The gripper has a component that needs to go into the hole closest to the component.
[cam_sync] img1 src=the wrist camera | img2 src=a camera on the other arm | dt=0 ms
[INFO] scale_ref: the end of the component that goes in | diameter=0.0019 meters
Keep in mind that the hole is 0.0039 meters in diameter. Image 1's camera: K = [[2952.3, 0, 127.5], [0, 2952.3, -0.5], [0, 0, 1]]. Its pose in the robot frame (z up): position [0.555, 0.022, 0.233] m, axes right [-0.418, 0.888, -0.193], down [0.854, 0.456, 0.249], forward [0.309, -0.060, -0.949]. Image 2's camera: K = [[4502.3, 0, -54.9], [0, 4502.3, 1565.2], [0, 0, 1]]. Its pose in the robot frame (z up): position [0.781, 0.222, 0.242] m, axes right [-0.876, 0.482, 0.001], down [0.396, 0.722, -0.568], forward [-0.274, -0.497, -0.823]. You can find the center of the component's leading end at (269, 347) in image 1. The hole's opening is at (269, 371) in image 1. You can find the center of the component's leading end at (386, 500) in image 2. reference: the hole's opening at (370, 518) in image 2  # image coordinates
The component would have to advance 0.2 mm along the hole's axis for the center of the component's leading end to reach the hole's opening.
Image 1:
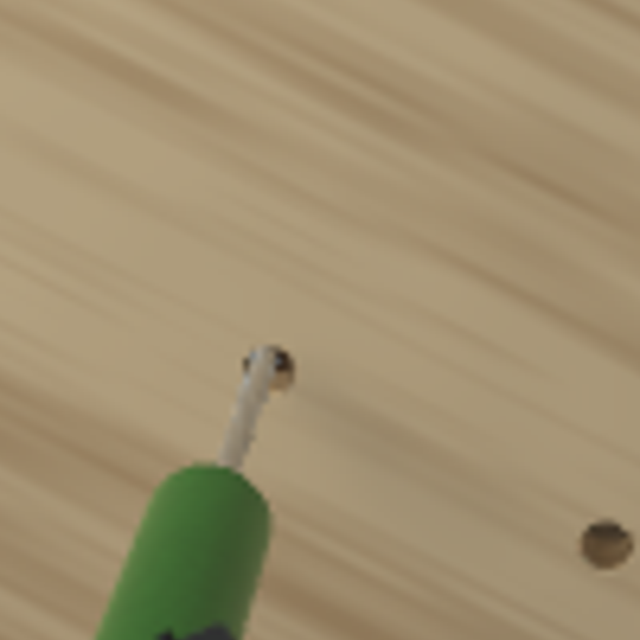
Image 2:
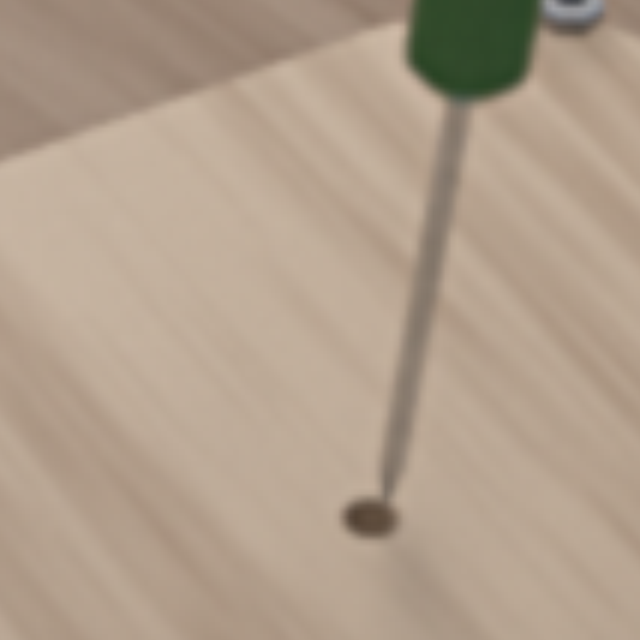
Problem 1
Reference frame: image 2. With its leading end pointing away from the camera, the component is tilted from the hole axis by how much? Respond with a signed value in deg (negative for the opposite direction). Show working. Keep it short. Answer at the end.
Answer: Leading end at (386, 500)
30 mm back along its center line: (453, 132)
If it were straight, that would be at (424, 137)
The difference has a component of 8.0 px farther from the camera
At about 10.15 px/mm, that's 8.0 / 10.15 = 0.8 mm
Its tail end leans asin(0.8 / 30) = 2° that way, so its leading end points closer to the camera
Answer: -2
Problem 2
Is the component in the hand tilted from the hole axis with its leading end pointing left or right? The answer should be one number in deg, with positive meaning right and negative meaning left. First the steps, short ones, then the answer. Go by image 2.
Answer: Leading end at (386, 500)
30 mm back along its center line: (453, 132)
If it were straight, that would be at (424, 137)
The difference has a component of 28.2 px right
At about 15.88 px/mm, that's 28.2 / 15.88 = 1.8 mm
Its tail end leans asin(1.8 / 30) = 3° that way, so its leading end points left
Answer: -3
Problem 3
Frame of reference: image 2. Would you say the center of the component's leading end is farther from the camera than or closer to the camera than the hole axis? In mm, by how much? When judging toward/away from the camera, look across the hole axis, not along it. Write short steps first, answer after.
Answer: Image 2: leading end at (386, 500), hole at (370, 518)
Image 1: leading end at (269, 347), hole at (269, 371)
Let g be the gap along the axis, d the offset away from image 2's camera, and s the offset to the right in image 2
s ≈ 0.9 mm
In image 2 it looks 1.3 mm out along the axis: 0.74 g + 0.67 d = 1.3
In image 1 it looks -1.6 mm out along the axis: 0.4 g - 0.61 d - 0.68 s = -1.6
Solving: g = 0.2 mm, d = 1.7 mm
Answer: 1.7 mm farther
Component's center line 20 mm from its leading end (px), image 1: (237, 439)
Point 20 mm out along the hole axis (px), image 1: (226, 479)
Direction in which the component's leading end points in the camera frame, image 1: [0.15, -0.20, 0.97]
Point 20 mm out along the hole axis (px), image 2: (395, 283)
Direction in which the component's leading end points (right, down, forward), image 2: [-0.06, 0.58, 0.81]
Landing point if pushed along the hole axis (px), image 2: (385, 501)
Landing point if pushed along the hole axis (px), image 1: (269, 346)
